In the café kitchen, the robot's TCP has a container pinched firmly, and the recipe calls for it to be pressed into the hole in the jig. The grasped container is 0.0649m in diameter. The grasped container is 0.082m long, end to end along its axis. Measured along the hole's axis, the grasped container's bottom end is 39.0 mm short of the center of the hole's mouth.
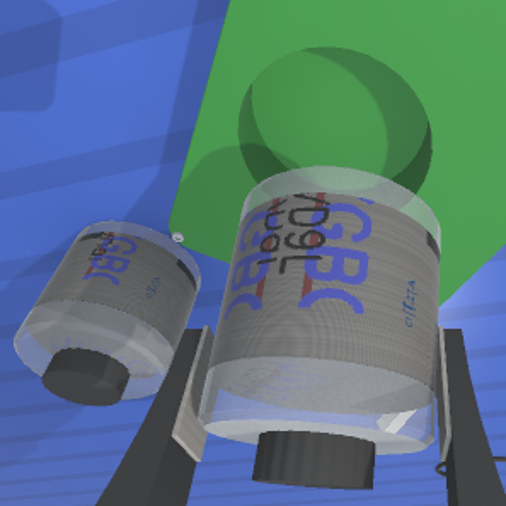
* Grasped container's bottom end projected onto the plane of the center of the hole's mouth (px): (350, 163)
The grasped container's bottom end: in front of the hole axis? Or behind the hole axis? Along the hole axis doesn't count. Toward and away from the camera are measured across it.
Behind
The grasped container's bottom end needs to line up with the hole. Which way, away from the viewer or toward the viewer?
Toward
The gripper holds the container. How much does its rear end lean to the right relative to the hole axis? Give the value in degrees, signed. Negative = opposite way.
-0.5
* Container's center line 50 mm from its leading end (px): (326, 372)
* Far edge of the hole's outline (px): (329, 225)
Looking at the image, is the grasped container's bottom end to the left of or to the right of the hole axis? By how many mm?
Right, 6 mm
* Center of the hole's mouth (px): (336, 151)
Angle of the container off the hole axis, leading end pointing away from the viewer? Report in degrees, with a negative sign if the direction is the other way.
-17.1
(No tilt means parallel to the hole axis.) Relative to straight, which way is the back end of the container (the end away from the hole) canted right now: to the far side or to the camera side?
Far side
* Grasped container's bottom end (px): (343, 229)
